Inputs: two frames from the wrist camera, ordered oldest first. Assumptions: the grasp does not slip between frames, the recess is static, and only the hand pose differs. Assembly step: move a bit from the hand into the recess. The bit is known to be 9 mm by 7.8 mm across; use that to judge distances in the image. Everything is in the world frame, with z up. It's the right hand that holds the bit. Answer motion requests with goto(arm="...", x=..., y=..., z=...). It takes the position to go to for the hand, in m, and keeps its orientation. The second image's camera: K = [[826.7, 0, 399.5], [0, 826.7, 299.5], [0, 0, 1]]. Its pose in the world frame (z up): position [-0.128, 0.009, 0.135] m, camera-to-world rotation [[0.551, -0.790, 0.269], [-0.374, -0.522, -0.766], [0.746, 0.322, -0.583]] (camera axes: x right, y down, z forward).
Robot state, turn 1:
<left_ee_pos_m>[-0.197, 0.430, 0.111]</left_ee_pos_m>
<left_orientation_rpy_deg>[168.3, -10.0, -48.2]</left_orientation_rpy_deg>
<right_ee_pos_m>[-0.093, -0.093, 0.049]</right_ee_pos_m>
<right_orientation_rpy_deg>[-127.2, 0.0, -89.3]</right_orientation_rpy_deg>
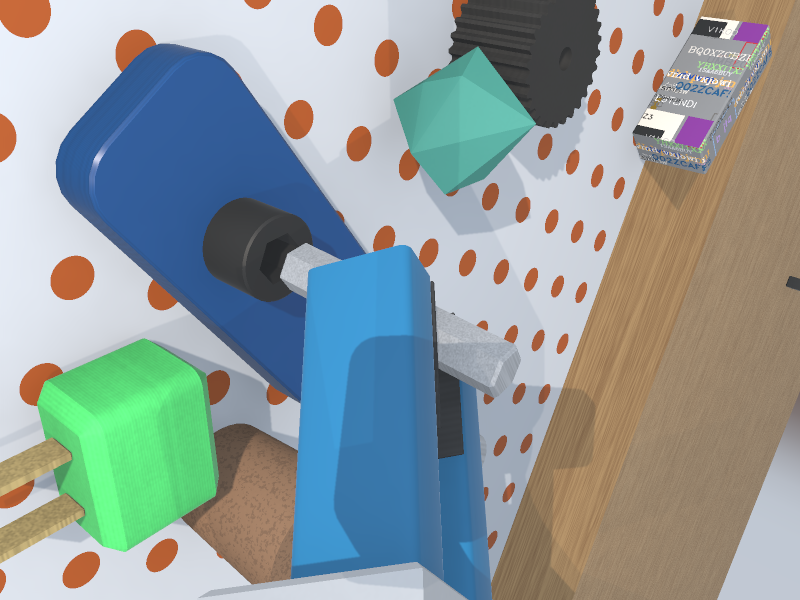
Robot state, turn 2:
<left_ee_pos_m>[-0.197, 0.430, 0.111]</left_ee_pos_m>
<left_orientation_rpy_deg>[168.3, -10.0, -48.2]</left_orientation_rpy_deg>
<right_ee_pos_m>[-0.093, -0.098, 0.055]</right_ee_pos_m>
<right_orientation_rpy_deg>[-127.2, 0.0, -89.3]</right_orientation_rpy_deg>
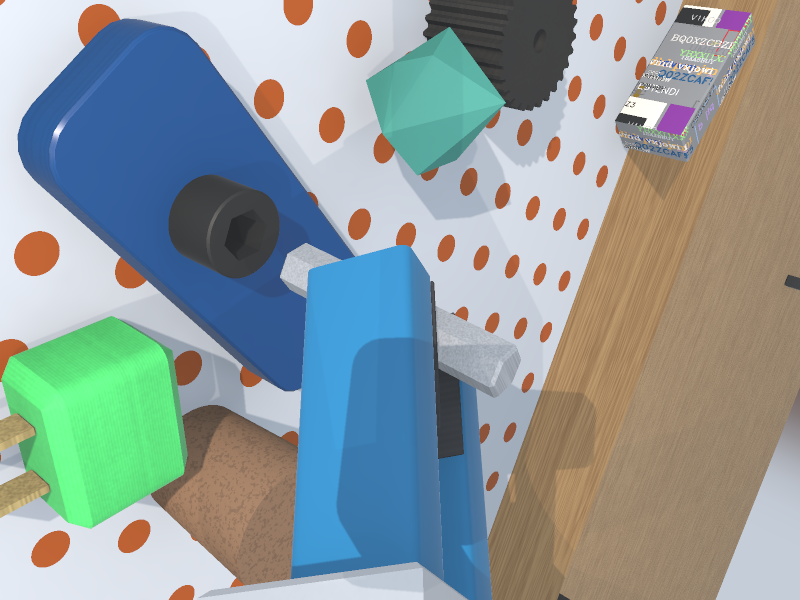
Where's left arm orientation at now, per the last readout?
[168.3, -10.0, -48.2]
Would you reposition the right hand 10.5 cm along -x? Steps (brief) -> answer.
Now at [-0.093, -0.098, 0.055]
Move by [-0.105, 0.000, 0.000]
x: -0.093 - 0.105 = -0.198
y: -0.098 + 0.000 = -0.098
z: 0.055 + 0.000 = 0.055
Answer: goto(arm="right", x=-0.198, y=-0.098, z=0.055)
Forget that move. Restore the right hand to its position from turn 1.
goto(arm="right", x=-0.093, y=-0.093, z=0.049)
